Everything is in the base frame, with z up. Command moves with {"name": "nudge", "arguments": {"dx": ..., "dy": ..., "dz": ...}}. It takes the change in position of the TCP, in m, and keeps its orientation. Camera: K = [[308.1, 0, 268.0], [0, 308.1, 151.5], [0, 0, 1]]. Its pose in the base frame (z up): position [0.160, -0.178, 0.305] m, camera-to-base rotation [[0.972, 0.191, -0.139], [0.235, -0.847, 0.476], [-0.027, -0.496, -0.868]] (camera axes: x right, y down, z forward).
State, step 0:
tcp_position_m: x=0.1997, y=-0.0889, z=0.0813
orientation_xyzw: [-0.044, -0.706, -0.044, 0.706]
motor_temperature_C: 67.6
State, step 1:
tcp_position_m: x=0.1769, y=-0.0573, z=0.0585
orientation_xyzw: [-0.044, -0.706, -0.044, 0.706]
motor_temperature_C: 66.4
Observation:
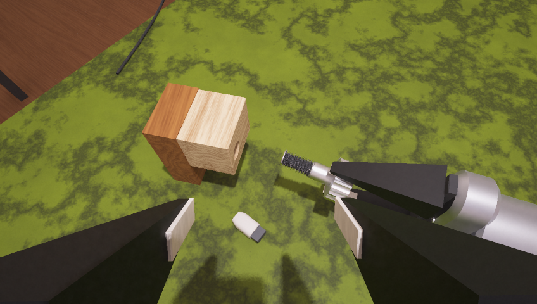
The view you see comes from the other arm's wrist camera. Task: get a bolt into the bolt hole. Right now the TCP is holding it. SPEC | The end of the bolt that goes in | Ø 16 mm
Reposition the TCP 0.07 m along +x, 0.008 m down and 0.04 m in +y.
{"name": "nudge", "arguments": {"dx": 0.0700, "dy": 0.0400, "dz": -0.0080}}
